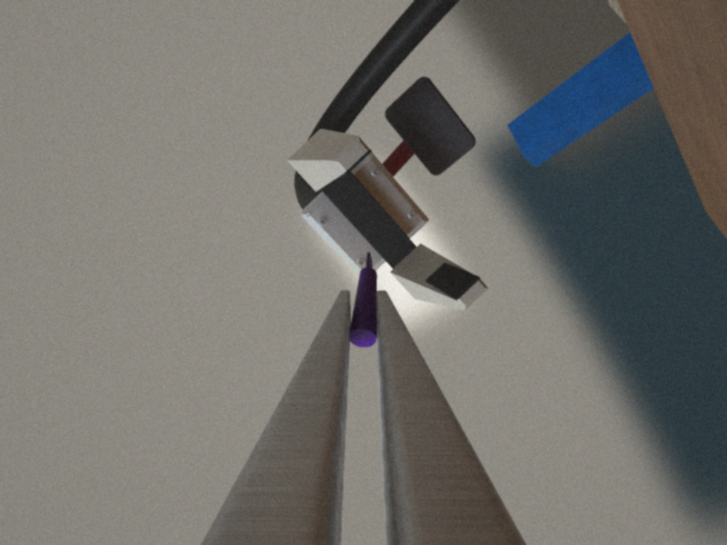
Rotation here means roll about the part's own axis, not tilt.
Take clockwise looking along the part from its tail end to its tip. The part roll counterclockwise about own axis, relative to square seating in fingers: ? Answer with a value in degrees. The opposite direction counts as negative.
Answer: 11
